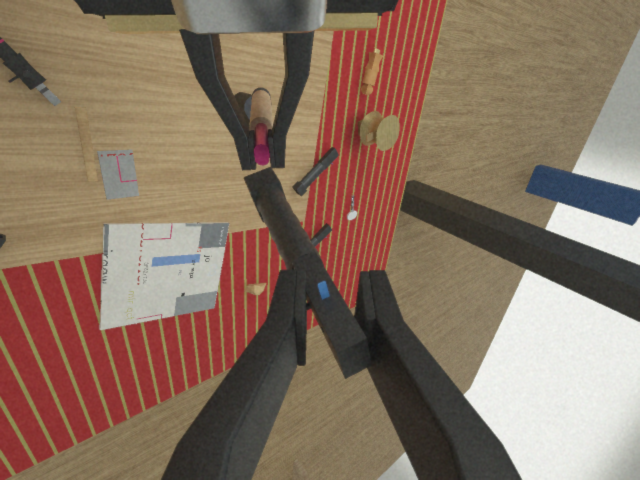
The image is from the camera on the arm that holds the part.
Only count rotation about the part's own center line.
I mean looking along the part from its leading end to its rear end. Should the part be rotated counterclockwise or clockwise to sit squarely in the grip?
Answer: Counterclockwise

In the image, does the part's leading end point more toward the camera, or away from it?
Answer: Away

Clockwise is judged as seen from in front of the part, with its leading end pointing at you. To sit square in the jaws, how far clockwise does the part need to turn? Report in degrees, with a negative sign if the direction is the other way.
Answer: -12
